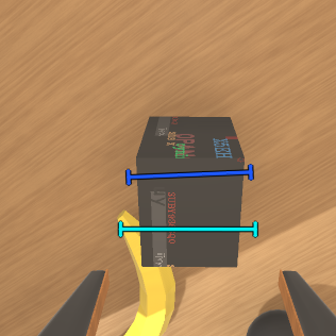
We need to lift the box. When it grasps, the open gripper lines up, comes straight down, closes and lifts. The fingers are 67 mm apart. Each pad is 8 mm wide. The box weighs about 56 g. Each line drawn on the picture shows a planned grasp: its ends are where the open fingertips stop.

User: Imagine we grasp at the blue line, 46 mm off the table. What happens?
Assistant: It's held firmly, and lifts cleanly.
